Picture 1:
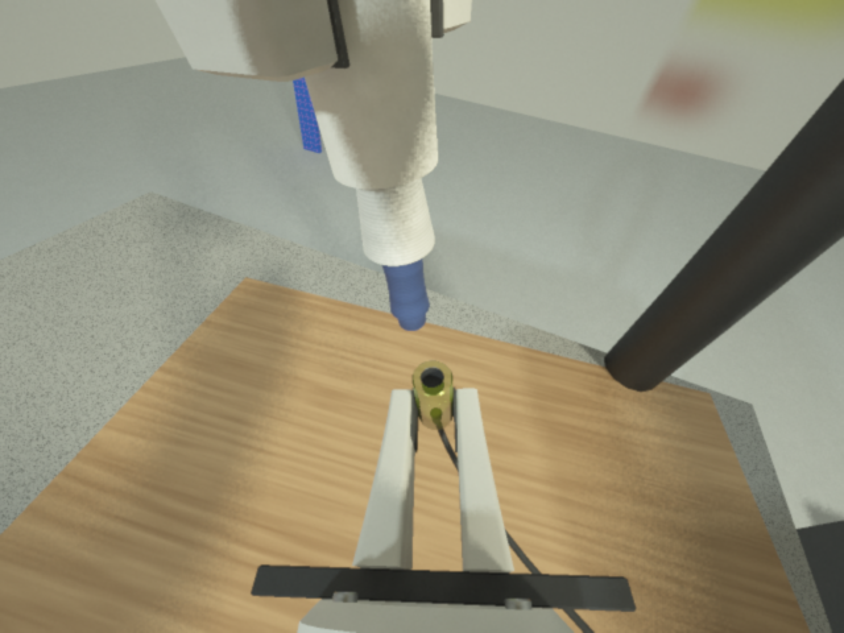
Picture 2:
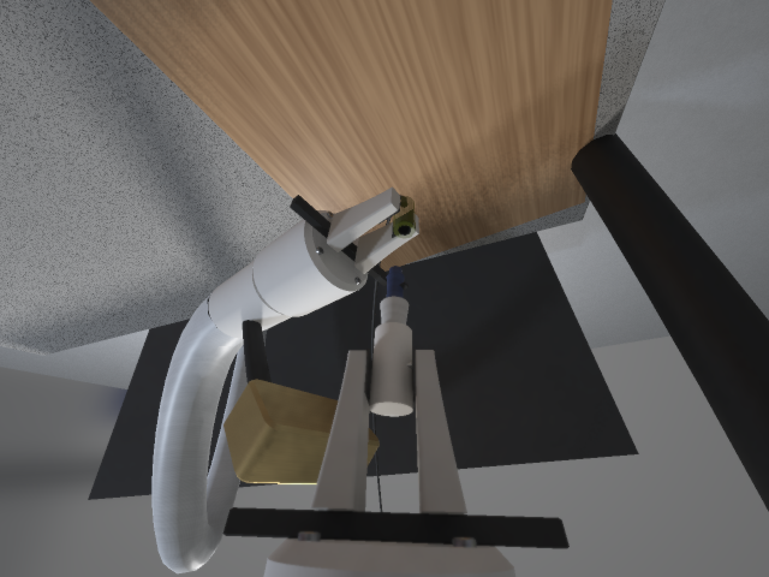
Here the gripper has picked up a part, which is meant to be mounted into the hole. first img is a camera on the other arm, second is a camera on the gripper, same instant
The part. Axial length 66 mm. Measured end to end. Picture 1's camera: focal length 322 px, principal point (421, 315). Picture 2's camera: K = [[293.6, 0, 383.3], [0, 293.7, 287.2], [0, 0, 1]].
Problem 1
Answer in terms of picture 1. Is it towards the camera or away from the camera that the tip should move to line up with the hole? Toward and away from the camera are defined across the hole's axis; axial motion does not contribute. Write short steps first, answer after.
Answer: Picture 1: tip at (412, 320), hole at (432, 377)
Picture 2: tip at (395, 270), hole at (404, 230)
Let g be the gap along the axis, d the offset away from picture 1's camera, and s the offset to the right in picture 1
s ≈ -3.1 mm
In picture 1 it looks 12.8 mm out along the axis: 0.53 g + 0.85 d + 0.03 s = 12.8
In picture 2 it looks 18.8 mm out along the axis: 0.63 g - 0.52 d + 0.57 s = 18.8
Solving: g = 29.8 mm, d = -3.4 mm
Answer: Away
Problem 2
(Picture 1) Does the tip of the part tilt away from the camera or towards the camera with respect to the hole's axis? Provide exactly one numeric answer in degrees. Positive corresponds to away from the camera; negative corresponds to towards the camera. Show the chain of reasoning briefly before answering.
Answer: If it were straight, the part would be seen about 42° from end-on
It's seen about 41° from end-on
Its rear end leans 42 - 41 = 1° towards the camera, so its tip points away from the camera
Answer: +1
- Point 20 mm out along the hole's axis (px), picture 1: (427, 335)
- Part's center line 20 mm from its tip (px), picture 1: (399, 247)
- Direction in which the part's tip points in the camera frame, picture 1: [0.09, 0.66, 0.74]
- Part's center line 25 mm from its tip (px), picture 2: (394, 312)
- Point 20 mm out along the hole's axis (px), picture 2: (404, 255)
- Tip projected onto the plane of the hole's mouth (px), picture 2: (396, 230)
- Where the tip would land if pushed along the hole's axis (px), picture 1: (422, 388)
